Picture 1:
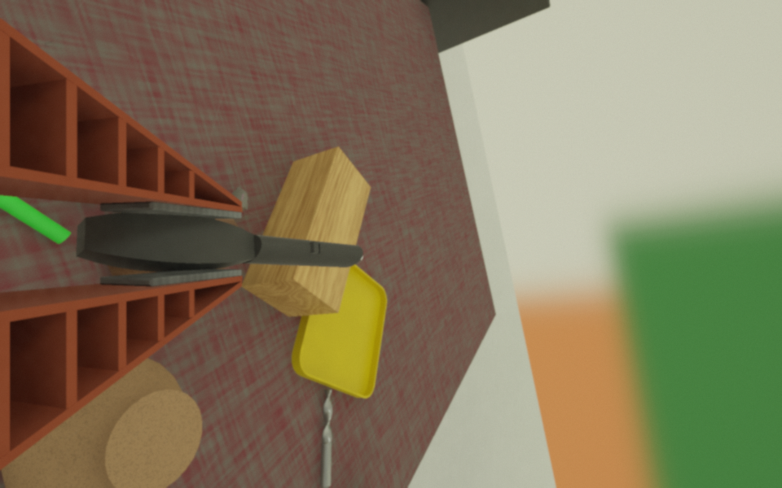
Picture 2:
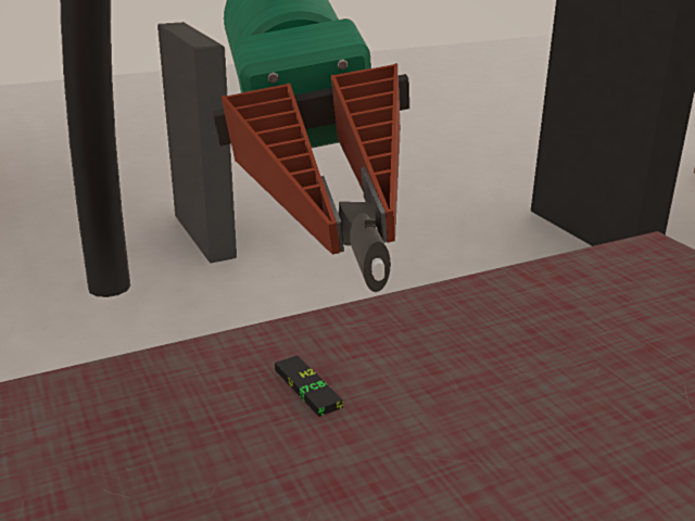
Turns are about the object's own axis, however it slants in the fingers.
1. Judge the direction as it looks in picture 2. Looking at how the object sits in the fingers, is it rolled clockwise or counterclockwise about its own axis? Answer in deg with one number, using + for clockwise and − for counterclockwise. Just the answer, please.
12.8
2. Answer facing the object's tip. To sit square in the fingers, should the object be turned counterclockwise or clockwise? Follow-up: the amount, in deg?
counterclockwise, 12.8 degrees
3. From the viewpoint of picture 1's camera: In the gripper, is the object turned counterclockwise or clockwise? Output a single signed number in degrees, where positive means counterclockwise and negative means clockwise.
12.8
